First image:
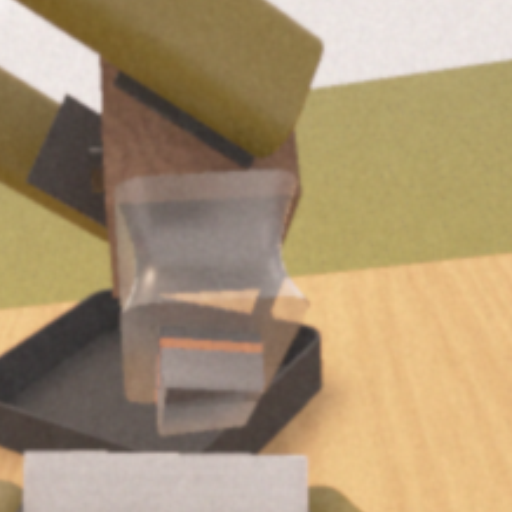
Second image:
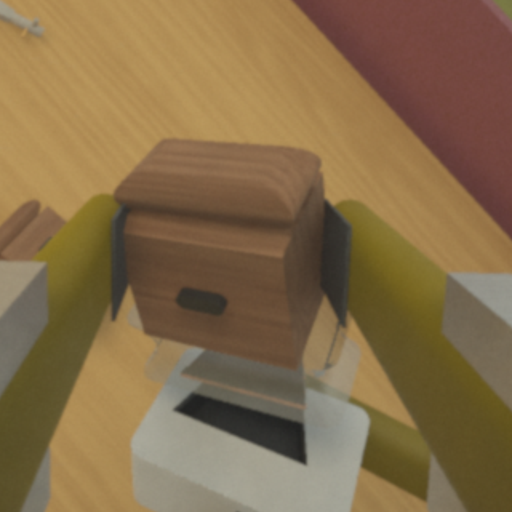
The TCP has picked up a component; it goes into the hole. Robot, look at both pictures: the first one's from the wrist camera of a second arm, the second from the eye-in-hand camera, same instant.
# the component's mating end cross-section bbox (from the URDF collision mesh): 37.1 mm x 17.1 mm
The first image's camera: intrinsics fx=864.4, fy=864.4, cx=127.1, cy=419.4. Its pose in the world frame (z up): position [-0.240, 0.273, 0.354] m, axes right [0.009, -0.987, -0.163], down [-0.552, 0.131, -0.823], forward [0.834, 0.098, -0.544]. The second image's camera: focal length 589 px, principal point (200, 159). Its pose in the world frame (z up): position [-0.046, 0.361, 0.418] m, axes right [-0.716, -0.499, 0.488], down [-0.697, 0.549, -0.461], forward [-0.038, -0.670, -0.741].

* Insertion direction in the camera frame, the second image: [-0.02, 0.86, 0.51]

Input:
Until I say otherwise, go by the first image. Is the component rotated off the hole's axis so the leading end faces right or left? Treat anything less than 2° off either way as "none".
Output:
Right

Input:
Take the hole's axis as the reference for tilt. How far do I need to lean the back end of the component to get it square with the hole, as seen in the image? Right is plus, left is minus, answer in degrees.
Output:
5°
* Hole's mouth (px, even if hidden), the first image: (192, 458)
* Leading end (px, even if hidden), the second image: (254, 383)
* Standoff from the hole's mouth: 8.4 mm
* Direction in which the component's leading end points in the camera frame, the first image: [0.05, 0.97, -0.24]
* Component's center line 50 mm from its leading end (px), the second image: (229, 250)

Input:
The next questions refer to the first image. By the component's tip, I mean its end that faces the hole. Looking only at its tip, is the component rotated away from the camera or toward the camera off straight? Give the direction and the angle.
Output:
Toward the camera, 10°
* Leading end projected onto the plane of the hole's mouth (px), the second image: (252, 402)

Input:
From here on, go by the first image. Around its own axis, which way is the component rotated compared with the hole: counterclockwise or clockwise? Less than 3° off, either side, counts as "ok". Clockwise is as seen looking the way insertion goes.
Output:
ok

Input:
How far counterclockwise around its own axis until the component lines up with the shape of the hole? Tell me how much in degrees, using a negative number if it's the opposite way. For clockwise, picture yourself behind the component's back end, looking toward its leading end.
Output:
+1
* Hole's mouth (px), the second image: (248, 409)
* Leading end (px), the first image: (208, 412)
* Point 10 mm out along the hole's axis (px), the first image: (192, 402)
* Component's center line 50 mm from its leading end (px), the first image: (189, 163)
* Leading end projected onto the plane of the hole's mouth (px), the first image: (207, 458)
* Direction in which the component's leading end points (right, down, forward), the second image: [0.17, 0.85, 0.49]
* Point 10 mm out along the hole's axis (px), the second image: (251, 386)
